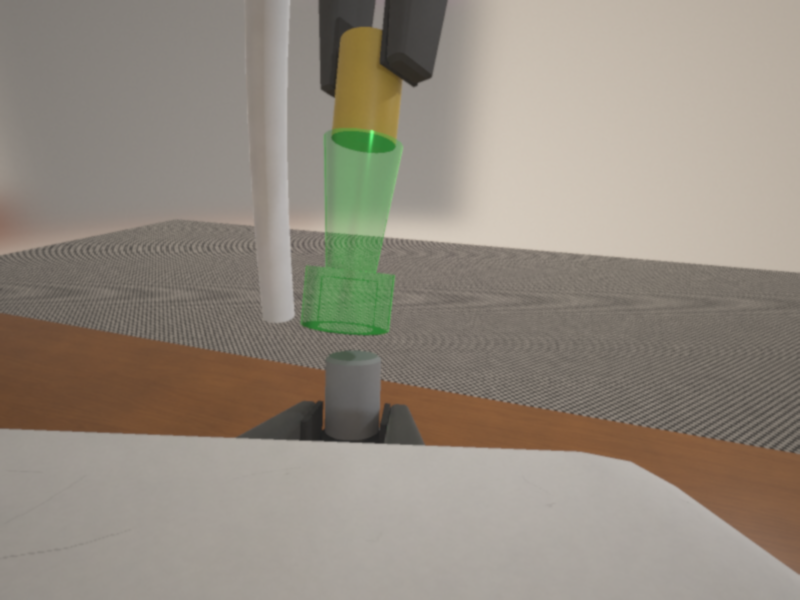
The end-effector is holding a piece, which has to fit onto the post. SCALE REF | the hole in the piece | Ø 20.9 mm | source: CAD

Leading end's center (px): (345, 327)
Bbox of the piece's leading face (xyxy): [300, 320, 388, 335]
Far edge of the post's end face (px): (353, 350)
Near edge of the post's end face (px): (353, 361)
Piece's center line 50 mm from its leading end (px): (358, 191)
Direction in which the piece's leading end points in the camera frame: [-0.11, 0.99, 0.06]
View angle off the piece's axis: 82°
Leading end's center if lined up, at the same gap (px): (354, 327)
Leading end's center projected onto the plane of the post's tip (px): (344, 355)
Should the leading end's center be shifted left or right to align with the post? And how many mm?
Right, 3 mm
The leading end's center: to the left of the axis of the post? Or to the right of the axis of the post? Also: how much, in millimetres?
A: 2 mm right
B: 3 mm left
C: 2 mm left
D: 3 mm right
B
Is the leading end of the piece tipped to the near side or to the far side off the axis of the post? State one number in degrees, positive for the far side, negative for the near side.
0
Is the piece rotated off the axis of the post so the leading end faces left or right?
Left
